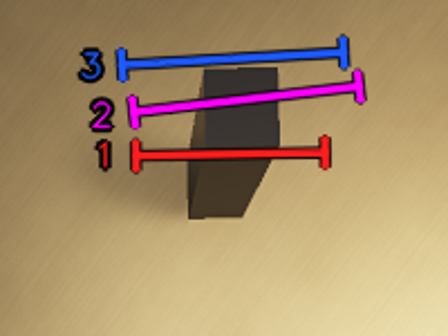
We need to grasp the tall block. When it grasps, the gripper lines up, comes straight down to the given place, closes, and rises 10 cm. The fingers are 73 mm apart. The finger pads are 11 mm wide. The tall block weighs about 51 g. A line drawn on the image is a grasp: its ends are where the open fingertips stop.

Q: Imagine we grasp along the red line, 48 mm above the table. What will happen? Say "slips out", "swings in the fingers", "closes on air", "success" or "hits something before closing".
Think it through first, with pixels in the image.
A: Open fingertips: [136, 155] and [325, 152]
Way in: clear.
The fingers overlap it by 41 mm from their tips.
Width at the pads: 24 mm
Once gripped, the pads press on it head-on.
Weight: about 51 g
Center of mass: [226, 155], 1 mm horizontally from the middle of where it's gripped
The pads can hold that.
Answer: success
